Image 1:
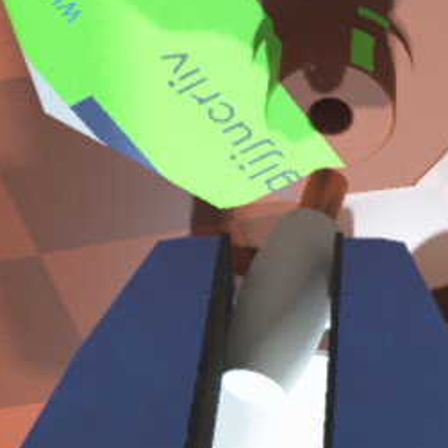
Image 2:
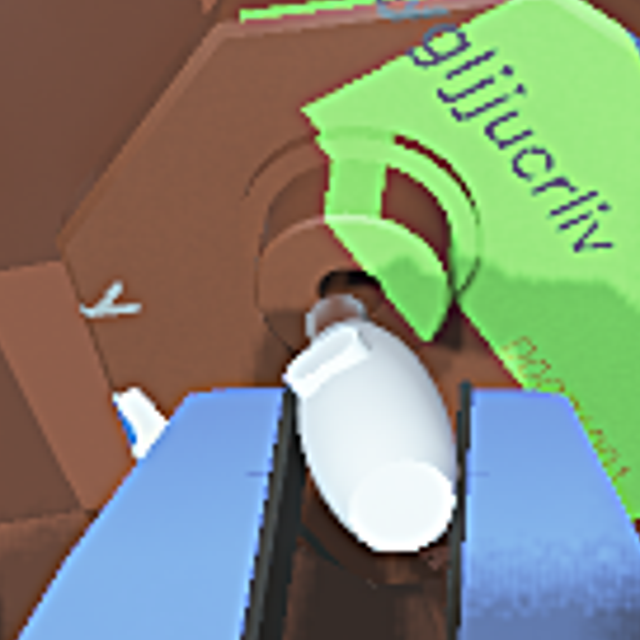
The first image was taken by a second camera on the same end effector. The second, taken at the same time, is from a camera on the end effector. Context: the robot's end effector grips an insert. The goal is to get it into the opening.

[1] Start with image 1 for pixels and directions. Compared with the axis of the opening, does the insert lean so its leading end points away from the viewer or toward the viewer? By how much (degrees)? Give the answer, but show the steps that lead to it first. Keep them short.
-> Leading end at [329, 180]
20 mm back along its center line: [274, 331]
If it were straight, that would be at [320, 307]
The difference has a component of 35.1 px away from the viewer
At about 7.27 px/mm, that's 35.1 / 7.27 = 4.8 mm
Its tail end leans asin(4.8 / 20) = 14° that way, so its leading end points toward the viewer
So: 14 deg toward

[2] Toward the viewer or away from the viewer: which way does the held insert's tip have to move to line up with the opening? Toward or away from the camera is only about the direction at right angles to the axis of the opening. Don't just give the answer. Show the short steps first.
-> Image 1: leading end at [329, 180], opening at [330, 116]
Image 2: leading end at [337, 322], opening at [350, 295]
Let g be the gap along the axis, d the offset away from image 1's camera, and s the offset to the right in image 1
s ≈ 0.4 mm
In image 1 it looks 7.0 mm out along the axis: 0.58 g + 0.81 d = 7.0
In image 2 it looks 2.0 mm out along the axis: 0.62 g - 0.78 d + 0.06 s = 2.0
Solving: g = 7.4 mm, d = 3.3 mm
So: Toward

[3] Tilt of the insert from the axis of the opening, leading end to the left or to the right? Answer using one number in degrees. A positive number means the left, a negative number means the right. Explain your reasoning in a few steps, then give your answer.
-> Leading end at [329, 180]
20 mm back along its center line: [274, 331]
If it were straight, that would be at [320, 307]
The difference has a component of 45.3 px to the left
At about 10.15 px/mm, that's 45.3 / 10.15 = 4.5 mm
Its tail end leans asin(4.5 / 20) = 13° that way, so its leading end points to the right
So: -13

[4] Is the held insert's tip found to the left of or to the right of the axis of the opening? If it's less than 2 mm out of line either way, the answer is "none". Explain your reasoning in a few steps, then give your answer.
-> Leading end at [329, 180], opening at [330, 116]
Gap along the axis ≈ 7.4 mm
Pushed straight in, it lands at [332, 140]
Its miss has a component of 3.7 px to the right
Scale that way ≈ 8.82 px/mm
Offset = 3.7 / 8.82 = 0.4 mm
So: none

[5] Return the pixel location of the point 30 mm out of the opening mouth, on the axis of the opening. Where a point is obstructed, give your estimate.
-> [316, 300]

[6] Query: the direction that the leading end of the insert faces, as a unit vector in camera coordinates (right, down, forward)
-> [0.25, -0.74, 0.62]

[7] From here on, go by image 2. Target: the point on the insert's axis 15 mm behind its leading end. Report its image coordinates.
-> [370, 417]

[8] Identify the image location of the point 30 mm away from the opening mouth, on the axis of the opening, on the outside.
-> [311, 582]

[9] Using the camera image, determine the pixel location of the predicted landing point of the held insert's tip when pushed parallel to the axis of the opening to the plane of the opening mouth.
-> [346, 260]
